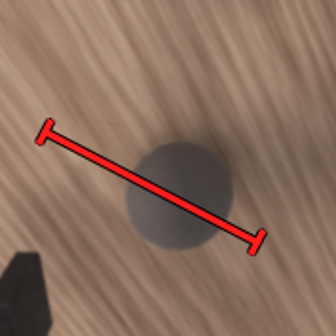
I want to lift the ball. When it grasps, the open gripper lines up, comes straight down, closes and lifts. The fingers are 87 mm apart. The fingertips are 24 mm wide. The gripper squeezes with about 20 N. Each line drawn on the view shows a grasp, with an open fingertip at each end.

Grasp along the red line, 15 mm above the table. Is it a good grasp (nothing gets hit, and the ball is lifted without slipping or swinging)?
Yes.
